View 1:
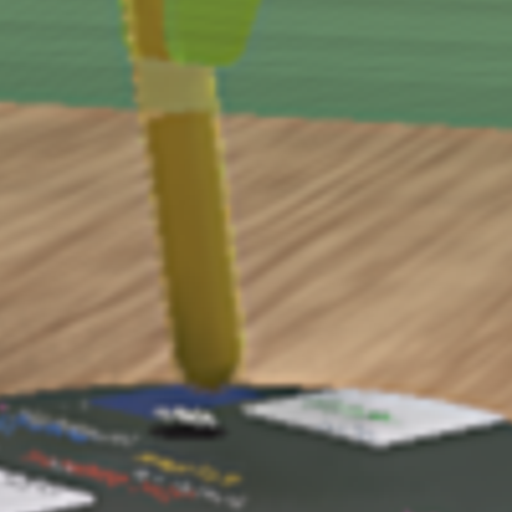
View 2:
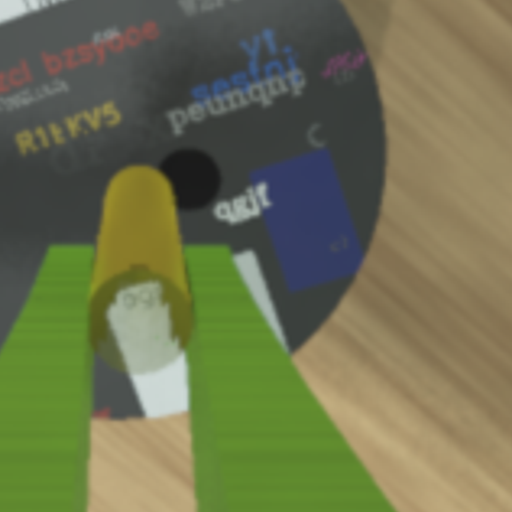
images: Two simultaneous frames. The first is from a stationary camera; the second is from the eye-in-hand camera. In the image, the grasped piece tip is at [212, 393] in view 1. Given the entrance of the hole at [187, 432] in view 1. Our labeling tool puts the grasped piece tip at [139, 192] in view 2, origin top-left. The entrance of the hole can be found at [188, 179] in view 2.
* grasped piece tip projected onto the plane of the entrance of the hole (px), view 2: [142, 180]
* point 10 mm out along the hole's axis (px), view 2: [186, 199]
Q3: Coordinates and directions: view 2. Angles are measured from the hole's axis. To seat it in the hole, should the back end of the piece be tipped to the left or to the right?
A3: left
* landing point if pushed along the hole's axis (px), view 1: [211, 444]
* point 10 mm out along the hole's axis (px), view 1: [189, 358]
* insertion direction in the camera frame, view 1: [0.02, 0.95, 0.31]
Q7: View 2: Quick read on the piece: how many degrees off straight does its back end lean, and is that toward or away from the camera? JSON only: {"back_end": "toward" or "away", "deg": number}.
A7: {"back_end": "toward", "deg": 8}
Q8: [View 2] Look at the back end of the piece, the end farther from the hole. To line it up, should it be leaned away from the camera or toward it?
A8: Away
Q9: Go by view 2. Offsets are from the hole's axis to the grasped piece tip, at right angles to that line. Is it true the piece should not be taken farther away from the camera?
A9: Yes
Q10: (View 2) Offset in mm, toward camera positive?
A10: -1.4 mm
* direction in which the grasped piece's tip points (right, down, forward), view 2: [0.02, -0.10, 0.99]
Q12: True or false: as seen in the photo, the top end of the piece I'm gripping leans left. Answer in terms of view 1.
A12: True
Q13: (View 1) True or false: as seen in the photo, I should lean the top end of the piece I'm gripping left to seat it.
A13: False
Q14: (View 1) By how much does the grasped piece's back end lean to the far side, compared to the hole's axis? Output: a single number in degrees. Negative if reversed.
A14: 1
